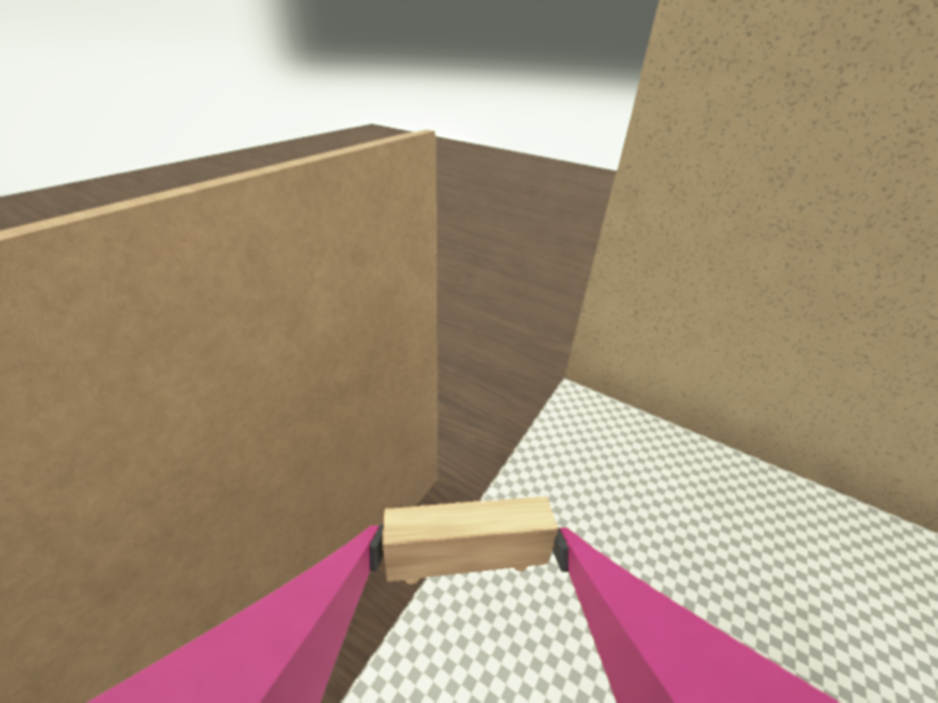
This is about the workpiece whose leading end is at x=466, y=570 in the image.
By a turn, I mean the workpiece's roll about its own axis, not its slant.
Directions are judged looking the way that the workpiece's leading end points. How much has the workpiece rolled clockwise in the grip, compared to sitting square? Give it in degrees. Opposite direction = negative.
-8

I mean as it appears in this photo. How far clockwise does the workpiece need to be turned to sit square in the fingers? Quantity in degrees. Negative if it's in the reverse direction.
8

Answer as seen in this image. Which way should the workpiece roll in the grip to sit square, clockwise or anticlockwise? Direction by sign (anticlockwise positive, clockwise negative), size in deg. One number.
-8
